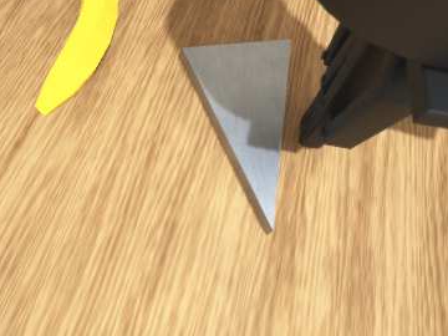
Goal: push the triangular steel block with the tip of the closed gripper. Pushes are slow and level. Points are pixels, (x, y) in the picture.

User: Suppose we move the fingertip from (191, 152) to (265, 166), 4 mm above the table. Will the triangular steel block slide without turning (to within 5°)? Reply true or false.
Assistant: false
